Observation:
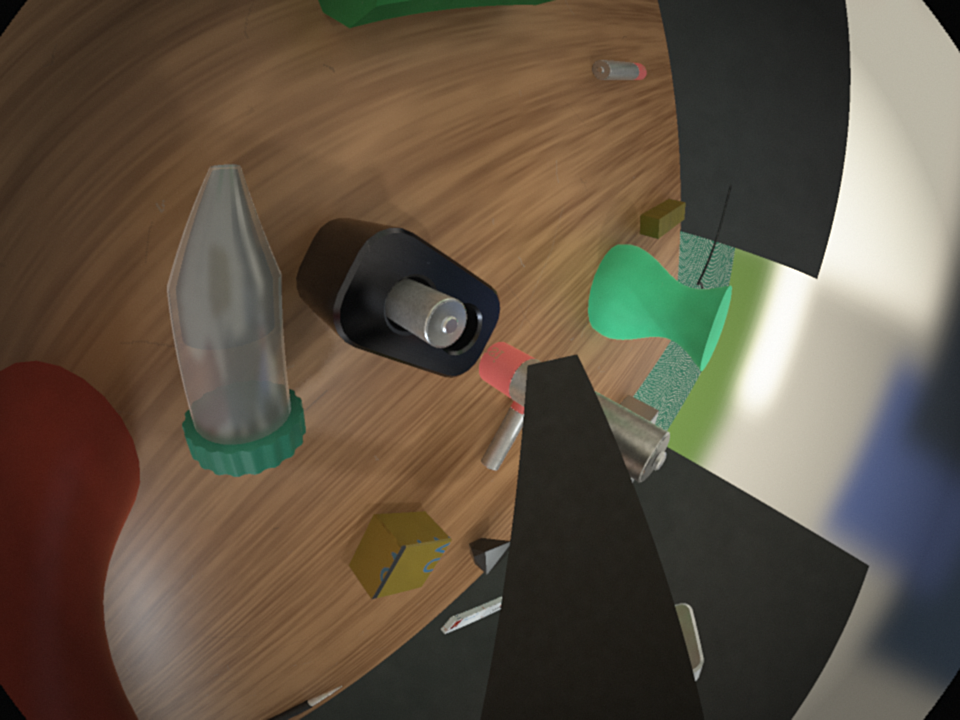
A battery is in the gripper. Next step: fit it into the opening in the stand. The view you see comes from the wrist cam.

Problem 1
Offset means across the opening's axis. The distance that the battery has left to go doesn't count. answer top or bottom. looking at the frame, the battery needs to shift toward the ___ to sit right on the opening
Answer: top
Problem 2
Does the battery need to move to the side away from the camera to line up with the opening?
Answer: No
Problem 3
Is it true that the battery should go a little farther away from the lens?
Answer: No
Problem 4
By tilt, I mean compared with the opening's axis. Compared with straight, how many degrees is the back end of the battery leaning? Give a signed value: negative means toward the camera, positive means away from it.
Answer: -2°
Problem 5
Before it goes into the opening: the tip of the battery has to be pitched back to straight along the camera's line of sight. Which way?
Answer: Toward the lens
